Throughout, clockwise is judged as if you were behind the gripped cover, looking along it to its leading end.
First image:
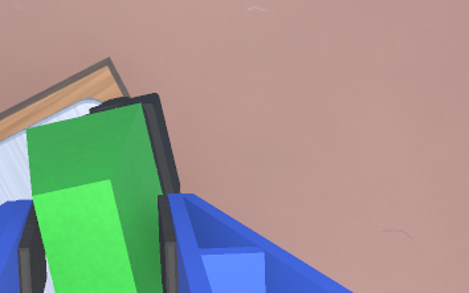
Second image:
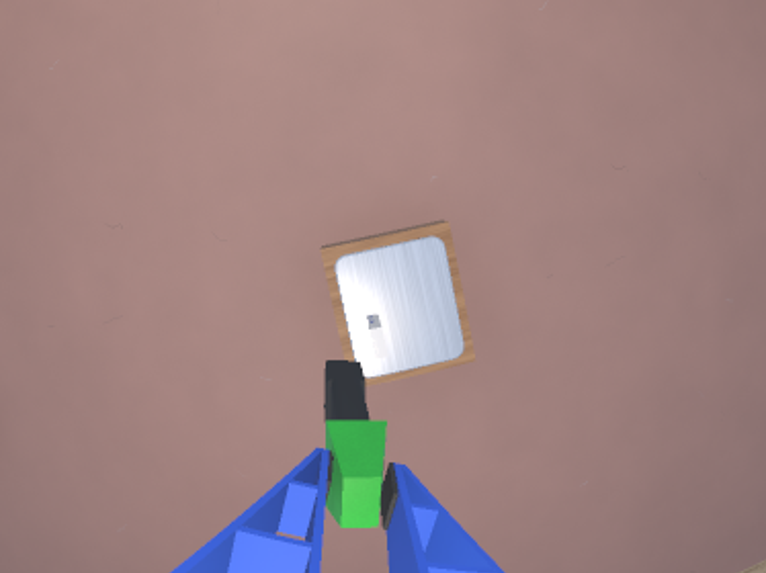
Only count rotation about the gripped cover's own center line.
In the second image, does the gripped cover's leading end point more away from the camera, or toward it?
Away
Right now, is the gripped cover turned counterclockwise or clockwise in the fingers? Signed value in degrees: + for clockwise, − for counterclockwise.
-11
